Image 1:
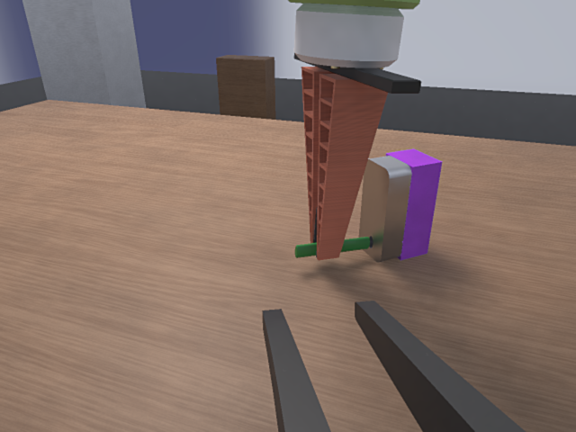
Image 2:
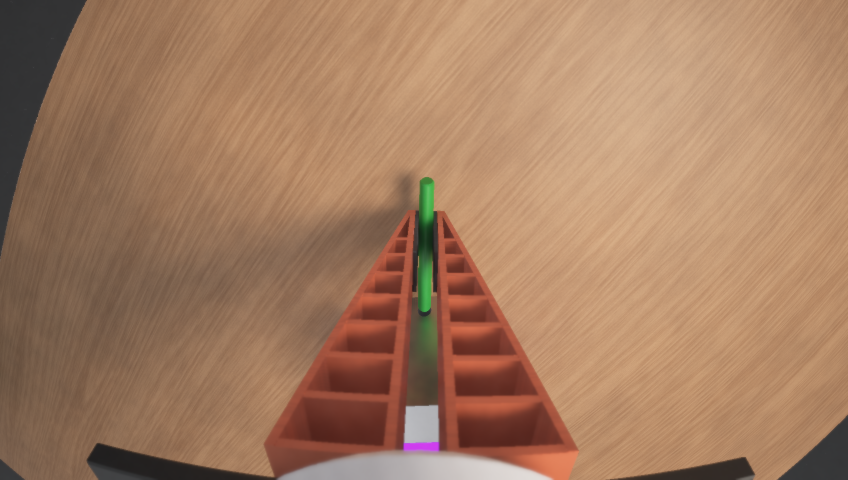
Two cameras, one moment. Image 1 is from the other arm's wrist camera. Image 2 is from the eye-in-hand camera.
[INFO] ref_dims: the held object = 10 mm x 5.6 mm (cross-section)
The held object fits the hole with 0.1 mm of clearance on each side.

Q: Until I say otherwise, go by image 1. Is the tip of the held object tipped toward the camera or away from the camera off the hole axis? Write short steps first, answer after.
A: If it were straight, the held object would be seen about 60° from end-on
It's seen about 62° from end-on
Its rear end leans 62 - 60 = 2° away from the camera, so its tip points toward the camera
So: Toward

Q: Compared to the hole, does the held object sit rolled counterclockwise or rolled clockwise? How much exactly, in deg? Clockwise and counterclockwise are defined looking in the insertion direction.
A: 0°

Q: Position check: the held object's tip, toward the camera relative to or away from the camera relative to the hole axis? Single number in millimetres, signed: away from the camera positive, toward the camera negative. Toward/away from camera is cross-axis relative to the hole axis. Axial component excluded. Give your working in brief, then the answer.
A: Image 1: tip at (368, 242), hole at (370, 242)
Image 2: tip at (424, 306), hole at (424, 310)
Let g be the gap along the axis, d the offset away from image 1's camera, and s the offset downward in image 1
s ≈ -0.1 mm
In image 1 it looks 1.7 mm out along the axis: 0.86 g + 0.5 d = 1.7
In image 2 it looks 0.0 mm across the axis (right is positive): 0.85 d - 0.53 s = 0.0
Solving: g = 2.0 mm, d = -0.1 mm
So: -0.1

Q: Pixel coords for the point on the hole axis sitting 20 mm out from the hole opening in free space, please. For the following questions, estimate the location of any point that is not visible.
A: (346, 247)

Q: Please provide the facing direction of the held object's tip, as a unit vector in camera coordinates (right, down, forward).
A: [0.95, -0.09, 0.31]

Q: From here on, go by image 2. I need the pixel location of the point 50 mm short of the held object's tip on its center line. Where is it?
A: (426, 195)

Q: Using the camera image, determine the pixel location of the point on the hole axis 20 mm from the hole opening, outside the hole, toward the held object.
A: (421, 268)

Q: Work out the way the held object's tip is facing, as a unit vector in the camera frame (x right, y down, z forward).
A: [-0.02, 0.90, 0.44]

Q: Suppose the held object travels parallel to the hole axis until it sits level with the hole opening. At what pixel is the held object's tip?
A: (424, 310)

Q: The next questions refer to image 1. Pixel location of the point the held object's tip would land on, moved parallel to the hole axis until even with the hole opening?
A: (370, 242)

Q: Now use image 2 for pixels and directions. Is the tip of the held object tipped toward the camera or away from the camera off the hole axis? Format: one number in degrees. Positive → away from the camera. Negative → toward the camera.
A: 4

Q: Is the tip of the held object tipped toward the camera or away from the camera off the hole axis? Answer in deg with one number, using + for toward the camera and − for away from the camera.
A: -4
